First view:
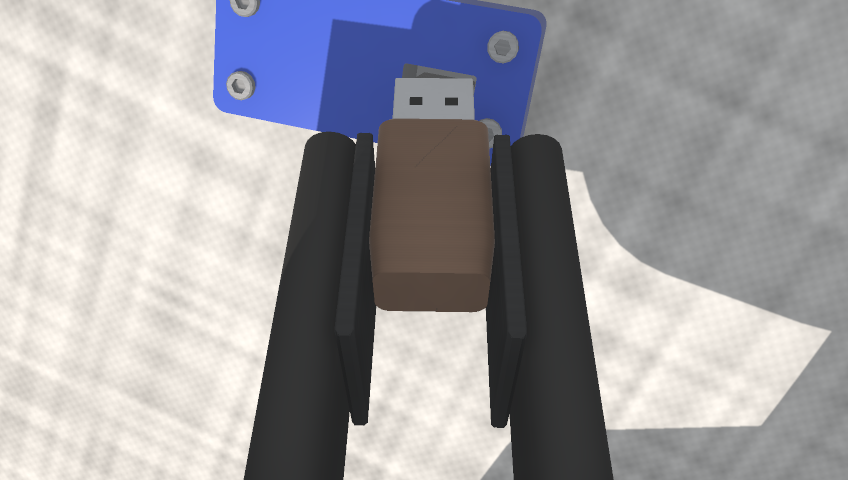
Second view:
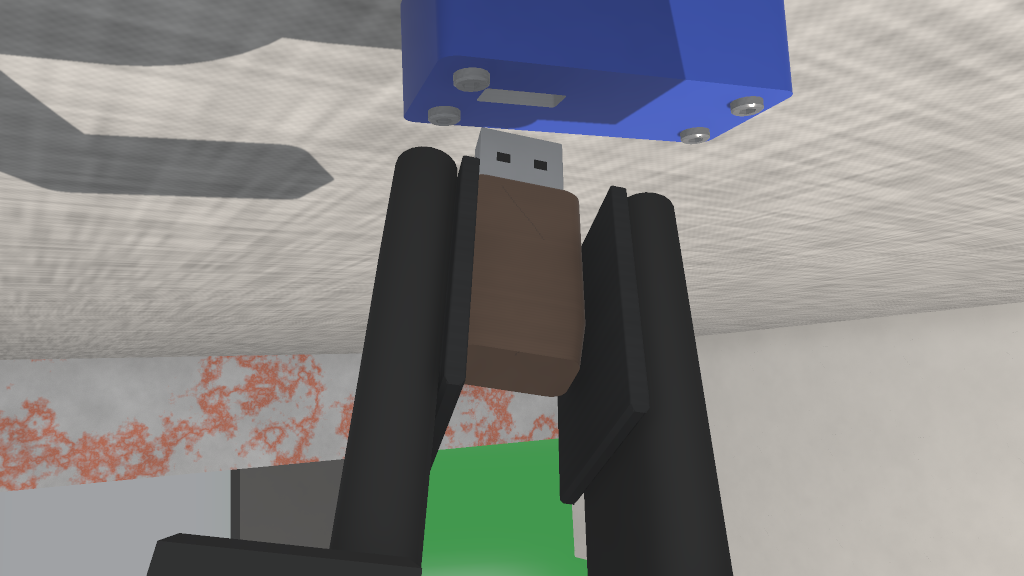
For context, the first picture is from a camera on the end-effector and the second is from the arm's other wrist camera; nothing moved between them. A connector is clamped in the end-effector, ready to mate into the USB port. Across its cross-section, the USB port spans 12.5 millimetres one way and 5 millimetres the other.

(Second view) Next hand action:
Tilt the connector's back end 2.5° right and 32.0° farther from the camera, pivoting on its tip. Turn it 5.2° clockwise, as seen from its back end. Move the connector 1 mm right. Then guide it straight in.
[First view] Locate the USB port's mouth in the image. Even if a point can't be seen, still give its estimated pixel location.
(437, 84)
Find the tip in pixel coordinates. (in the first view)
(433, 88)
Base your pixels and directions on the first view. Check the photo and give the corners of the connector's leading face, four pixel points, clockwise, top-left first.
(395, 76), (473, 77), (471, 100), (396, 99)
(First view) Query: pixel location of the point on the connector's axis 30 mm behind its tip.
(431, 237)
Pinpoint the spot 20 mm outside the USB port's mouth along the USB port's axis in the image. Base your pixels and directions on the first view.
(411, 104)
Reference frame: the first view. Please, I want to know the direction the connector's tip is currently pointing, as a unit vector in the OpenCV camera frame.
[0.02, -0.78, 0.63]
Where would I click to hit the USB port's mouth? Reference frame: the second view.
(521, 98)
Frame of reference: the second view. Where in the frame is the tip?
(518, 146)
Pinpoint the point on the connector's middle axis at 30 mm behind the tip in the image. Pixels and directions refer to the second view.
(515, 310)
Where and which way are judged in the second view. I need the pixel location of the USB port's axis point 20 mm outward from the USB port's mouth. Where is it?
(528, 232)
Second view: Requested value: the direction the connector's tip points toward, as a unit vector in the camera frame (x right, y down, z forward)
[0.02, -0.78, 0.63]
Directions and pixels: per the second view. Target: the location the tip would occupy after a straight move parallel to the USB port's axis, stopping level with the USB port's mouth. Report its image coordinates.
(516, 98)
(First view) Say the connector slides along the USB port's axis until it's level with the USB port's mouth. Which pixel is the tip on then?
(442, 82)
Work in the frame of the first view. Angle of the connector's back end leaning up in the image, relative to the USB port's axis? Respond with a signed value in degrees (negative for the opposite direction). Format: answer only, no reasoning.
-30.4
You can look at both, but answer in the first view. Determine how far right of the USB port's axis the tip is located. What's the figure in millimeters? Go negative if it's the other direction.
1
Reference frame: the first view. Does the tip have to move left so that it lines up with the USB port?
Yes
